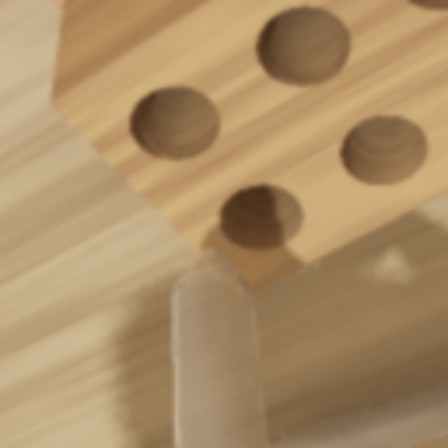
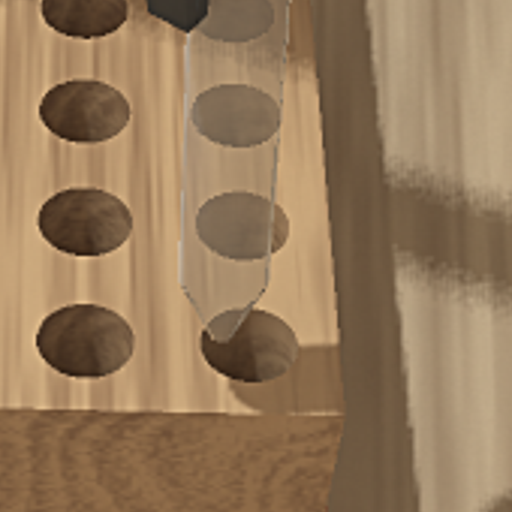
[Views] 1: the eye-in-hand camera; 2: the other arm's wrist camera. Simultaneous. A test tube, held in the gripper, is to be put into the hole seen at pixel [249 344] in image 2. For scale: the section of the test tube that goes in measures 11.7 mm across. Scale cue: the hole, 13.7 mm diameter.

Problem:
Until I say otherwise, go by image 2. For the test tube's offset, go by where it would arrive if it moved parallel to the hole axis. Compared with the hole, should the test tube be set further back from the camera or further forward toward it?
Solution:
Further back
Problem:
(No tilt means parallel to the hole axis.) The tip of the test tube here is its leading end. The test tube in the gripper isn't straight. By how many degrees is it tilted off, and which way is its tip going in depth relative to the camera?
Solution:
2°, tip toward the camera
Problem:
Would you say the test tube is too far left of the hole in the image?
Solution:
Yes
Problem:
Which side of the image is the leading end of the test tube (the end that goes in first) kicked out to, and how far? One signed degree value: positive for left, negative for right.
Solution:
-3°
